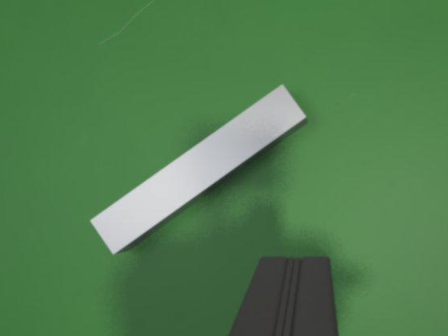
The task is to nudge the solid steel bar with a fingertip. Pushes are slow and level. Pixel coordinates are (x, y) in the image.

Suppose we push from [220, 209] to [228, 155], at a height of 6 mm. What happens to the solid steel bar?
It slides, and turns counterclockwise by about 10° (seen from above).
